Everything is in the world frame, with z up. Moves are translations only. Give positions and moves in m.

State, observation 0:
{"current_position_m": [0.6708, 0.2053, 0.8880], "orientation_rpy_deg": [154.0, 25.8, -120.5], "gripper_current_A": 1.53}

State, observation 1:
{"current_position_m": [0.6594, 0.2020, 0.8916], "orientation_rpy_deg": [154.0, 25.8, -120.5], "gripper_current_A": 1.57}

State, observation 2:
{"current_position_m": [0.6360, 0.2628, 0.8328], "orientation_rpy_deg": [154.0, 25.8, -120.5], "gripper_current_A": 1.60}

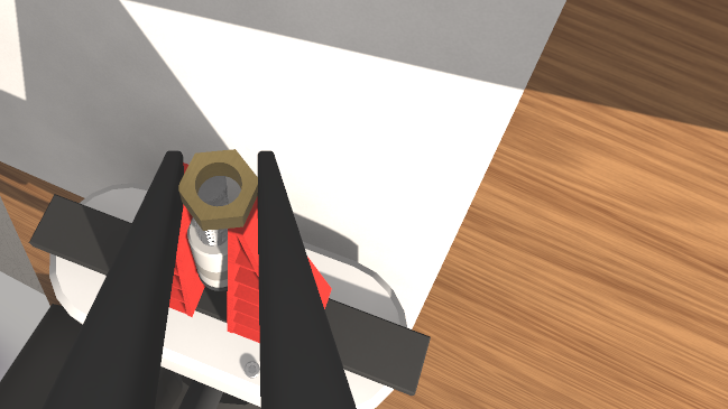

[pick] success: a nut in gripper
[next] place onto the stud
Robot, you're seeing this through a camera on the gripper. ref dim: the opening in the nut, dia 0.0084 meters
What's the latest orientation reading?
[154.0, 25.8, -120.5]

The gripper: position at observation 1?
[0.6594, 0.2020, 0.8916]
